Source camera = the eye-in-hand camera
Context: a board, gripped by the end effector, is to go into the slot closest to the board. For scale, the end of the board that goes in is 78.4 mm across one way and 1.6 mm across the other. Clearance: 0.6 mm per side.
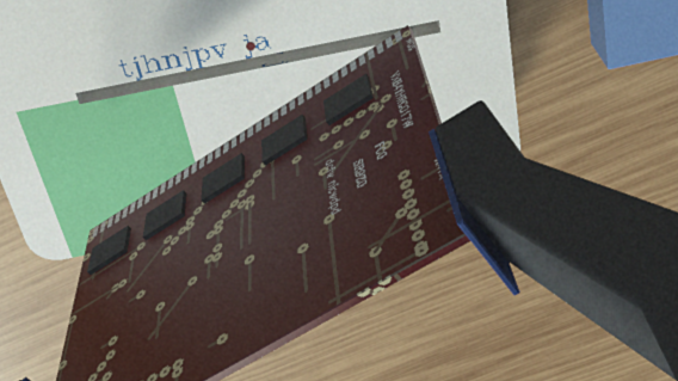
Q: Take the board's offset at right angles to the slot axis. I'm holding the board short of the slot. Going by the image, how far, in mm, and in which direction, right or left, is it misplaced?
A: 2.8 mm, left
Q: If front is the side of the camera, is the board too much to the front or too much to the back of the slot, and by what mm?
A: Too much to the back, 4.4 mm.
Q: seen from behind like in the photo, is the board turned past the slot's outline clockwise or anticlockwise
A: anticlockwise
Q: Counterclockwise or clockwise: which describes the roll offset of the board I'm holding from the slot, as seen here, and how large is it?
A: Counterclockwise, 24°.
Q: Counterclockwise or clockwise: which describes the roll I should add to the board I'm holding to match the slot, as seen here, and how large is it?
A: Clockwise, 24°.
